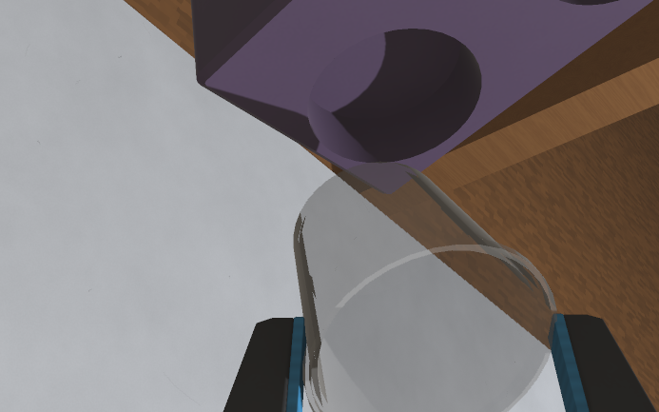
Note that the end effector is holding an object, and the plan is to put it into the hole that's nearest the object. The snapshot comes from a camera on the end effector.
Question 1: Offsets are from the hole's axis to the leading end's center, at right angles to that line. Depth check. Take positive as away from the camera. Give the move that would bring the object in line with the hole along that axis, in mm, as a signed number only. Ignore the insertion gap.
-13.7
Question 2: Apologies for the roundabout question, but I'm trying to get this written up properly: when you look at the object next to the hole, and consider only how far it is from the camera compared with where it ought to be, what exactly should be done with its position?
Move it closer to the camera
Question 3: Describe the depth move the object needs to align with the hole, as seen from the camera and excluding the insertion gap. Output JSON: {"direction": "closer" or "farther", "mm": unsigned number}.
{"direction": "closer", "mm": 13.7}
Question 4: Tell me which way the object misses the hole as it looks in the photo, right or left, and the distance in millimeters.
Left, 13.5 millimeters
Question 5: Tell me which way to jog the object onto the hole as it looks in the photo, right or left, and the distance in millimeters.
Right, 13.5 millimeters
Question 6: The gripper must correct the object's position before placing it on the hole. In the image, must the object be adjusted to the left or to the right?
To the right
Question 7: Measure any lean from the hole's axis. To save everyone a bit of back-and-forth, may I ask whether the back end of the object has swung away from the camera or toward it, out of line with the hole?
Toward
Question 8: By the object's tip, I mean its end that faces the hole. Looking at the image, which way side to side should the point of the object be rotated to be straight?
Right
